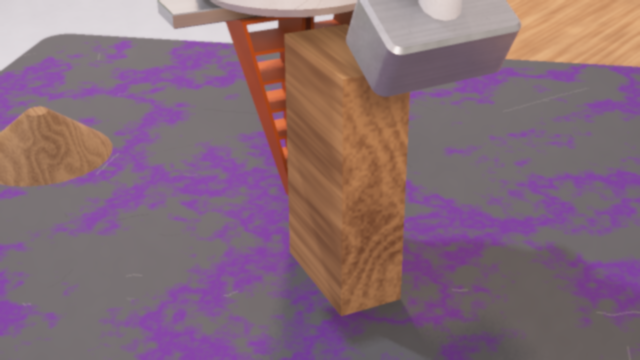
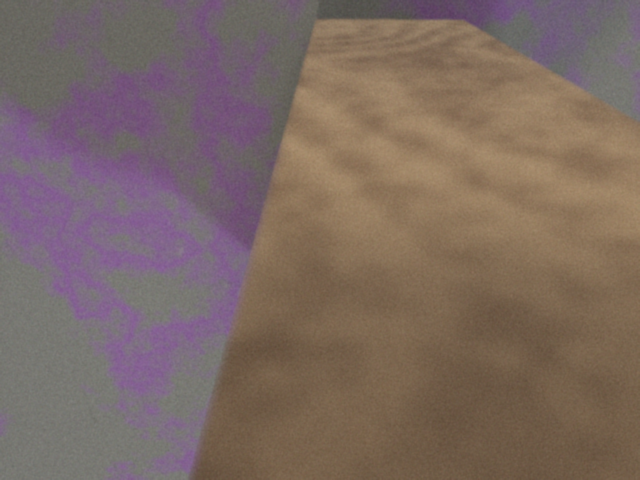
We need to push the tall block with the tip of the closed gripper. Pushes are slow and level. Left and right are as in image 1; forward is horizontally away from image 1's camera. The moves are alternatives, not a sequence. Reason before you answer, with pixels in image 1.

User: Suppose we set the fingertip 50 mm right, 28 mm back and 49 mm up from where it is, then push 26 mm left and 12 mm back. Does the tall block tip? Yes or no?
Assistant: Center of mass: (343, 169)
Path: (416, 126) to (352, 139)
The push is 63 mm up, and the edge of the base is 14 mm past the center of mass.
Tipping takes table friction over about 0.2, and most tables have more.
Answer: Yes

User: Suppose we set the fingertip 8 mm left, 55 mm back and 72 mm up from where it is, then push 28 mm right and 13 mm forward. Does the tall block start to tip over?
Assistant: Center of mass: (343, 169)
Path: (269, 101) to (345, 87)
The push is 86 mm up, and the edge of the base is 14 mm past the center of mass.
Tipping takes table friction over about 0.2, and most tables have more.
Answer: Yes.

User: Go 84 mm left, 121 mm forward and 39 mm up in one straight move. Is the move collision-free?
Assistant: Path of the gripper's tip: (298, 196) to (151, 29)
Height above the table: 14 mm to 53 mm
Nothing is in the way.
Answer: Yes.
